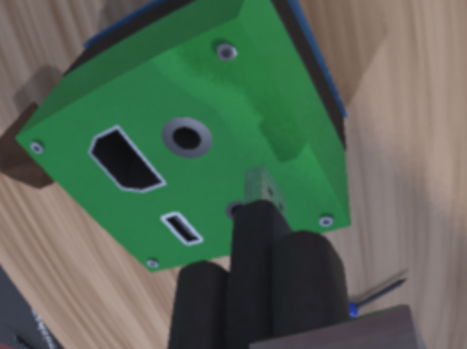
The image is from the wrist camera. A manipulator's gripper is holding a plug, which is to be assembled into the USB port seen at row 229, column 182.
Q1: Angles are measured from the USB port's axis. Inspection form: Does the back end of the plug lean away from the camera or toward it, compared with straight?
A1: The back end leans 2° toward the camera.
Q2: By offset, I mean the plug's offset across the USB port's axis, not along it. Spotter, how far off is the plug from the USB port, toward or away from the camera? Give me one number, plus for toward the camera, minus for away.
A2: +34 mm
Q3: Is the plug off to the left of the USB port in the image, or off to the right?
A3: It's off to the right.
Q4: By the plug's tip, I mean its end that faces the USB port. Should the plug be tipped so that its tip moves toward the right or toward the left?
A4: Its tip should move toward the right.
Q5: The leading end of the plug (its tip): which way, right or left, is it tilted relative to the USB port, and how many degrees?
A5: Left, 4°
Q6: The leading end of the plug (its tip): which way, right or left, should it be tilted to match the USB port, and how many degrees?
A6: Right, 4°
